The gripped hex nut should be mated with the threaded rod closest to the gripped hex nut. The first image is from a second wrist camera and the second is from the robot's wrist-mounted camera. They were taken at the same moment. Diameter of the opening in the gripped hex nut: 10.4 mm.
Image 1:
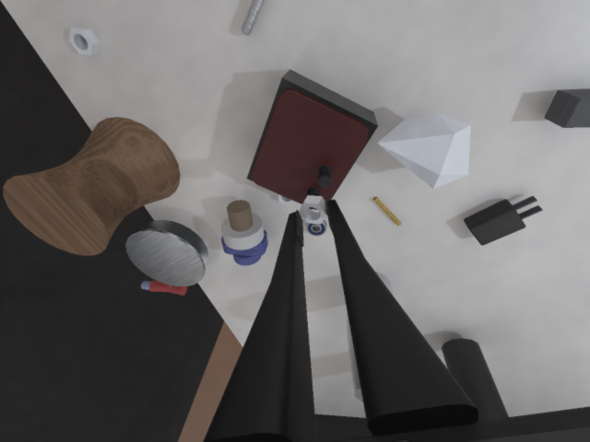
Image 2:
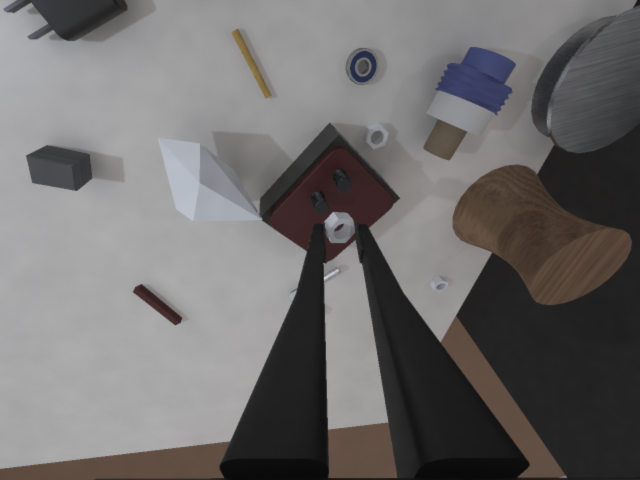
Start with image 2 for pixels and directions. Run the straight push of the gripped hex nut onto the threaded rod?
No. Tilt the gripped hex nut's rear end 10° left and 4° closer to the camera, pivoting on its leading end. Move the gripped hex nut 5.5 mm left and 0.6 mm farther from the camera. Then guide it straight on.
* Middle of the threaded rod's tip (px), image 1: (324, 182)
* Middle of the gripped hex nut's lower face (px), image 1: (315, 205)
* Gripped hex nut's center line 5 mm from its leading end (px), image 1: (313, 210)
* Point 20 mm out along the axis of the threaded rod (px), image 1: (322, 197)
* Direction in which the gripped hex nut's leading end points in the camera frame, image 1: [0.31, -0.63, 0.71]
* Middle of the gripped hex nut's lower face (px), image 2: (336, 223)
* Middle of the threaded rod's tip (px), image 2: (321, 208)
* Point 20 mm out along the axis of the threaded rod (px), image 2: (326, 224)
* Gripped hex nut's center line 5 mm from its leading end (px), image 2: (339, 228)
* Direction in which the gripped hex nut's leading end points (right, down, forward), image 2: [-0.33, -0.55, 0.77]
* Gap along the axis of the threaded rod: 24.0 mm
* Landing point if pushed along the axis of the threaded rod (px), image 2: (329, 205)
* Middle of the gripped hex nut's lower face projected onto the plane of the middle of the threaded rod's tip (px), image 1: (318, 186)
